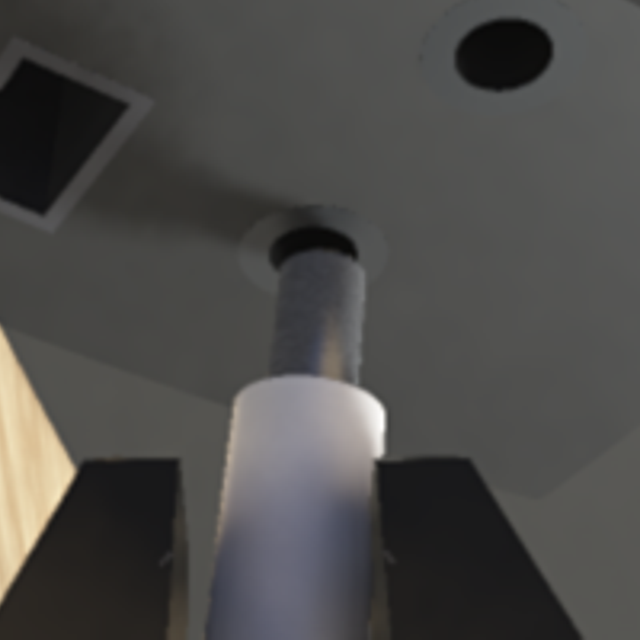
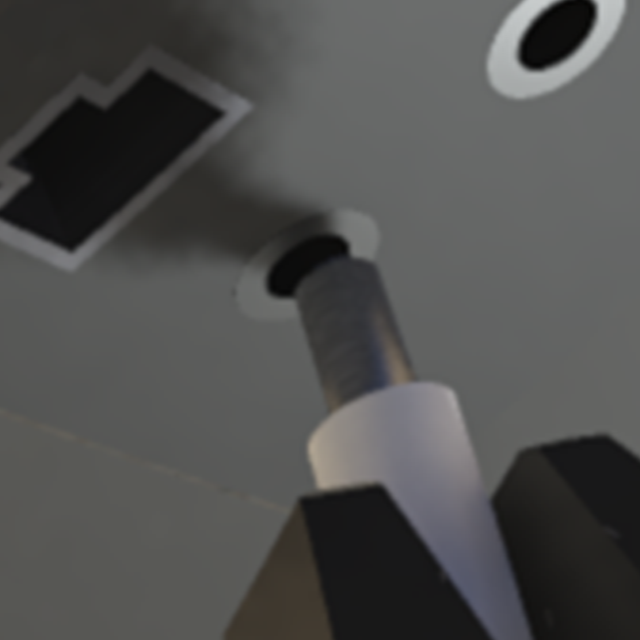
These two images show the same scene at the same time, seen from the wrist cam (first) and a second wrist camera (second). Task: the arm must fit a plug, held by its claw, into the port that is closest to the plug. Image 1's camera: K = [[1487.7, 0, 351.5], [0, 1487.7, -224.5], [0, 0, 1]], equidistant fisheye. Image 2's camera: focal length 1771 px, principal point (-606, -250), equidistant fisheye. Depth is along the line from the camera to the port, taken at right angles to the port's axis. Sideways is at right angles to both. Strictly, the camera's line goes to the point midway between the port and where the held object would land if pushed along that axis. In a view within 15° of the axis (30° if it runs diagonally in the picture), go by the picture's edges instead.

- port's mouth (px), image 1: (313, 254)
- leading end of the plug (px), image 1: (323, 265)
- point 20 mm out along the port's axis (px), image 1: (321, 515)
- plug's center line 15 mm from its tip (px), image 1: (303, 470)
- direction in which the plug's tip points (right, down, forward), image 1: [0.07, -0.60, 0.80]
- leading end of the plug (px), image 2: (333, 275)
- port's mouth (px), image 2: (307, 266)
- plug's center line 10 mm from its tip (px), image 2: (377, 412)
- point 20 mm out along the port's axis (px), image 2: (439, 525)
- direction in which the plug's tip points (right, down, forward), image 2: [0.07, -0.60, 0.80]
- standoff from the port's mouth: 2 mm
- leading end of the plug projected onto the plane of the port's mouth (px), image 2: (322, 253)
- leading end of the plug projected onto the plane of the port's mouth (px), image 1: (323, 244)

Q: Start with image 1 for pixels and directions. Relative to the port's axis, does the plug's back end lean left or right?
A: left

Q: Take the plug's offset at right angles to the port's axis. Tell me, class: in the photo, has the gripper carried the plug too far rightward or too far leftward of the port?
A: It has carried it too far rightward.

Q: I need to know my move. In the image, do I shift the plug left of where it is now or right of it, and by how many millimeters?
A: Left of it, 1 mm

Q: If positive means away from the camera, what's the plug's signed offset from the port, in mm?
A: -1 mm

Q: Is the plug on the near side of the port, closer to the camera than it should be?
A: Yes

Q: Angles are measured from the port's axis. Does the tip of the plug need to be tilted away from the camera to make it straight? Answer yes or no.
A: yes

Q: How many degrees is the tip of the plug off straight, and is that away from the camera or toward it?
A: 5°, toward the camera

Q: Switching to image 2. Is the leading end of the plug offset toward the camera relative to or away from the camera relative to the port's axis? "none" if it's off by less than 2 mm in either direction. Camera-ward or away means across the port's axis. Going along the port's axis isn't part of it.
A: none

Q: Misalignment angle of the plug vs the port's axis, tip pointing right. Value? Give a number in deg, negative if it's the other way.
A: +8

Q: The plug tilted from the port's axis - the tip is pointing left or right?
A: right
